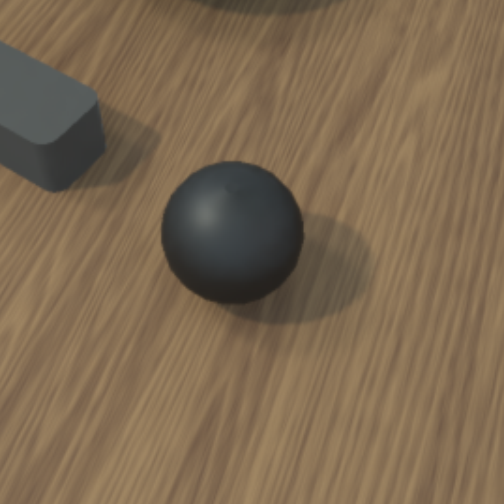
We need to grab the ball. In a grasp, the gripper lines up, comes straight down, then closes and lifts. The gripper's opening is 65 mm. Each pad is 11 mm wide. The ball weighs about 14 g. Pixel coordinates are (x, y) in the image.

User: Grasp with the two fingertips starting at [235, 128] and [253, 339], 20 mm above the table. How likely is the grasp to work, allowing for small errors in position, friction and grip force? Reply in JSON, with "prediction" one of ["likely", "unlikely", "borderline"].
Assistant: {"prediction": "likely"}
